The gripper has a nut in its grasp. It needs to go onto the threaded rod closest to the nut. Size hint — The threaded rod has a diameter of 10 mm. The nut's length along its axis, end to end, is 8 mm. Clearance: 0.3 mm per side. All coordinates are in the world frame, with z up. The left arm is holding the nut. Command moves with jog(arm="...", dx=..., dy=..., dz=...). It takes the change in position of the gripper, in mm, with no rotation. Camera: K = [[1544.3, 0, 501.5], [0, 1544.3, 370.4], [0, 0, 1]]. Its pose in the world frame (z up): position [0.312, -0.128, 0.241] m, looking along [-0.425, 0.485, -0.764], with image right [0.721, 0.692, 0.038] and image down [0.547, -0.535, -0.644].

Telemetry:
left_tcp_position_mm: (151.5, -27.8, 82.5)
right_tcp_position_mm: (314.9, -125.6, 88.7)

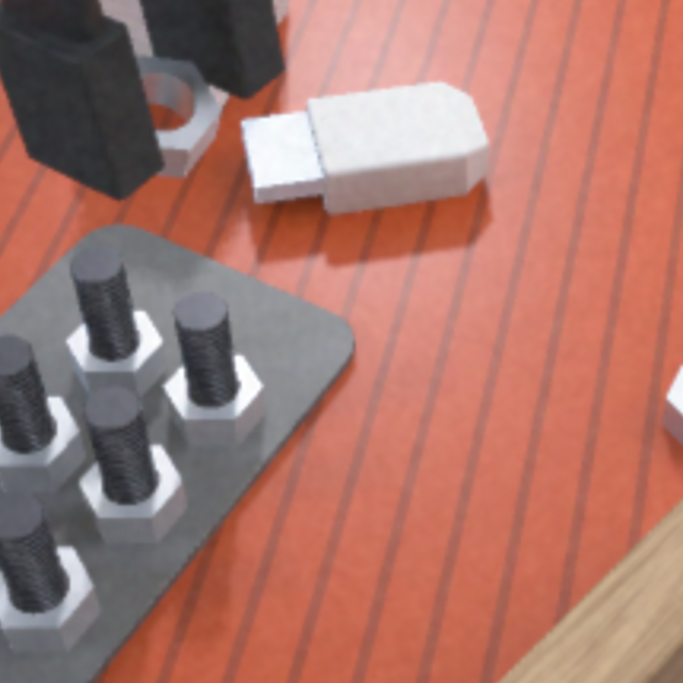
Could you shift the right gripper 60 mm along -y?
jog(arm="right", dx=0.0, dy=-60.0, dz=0.0)
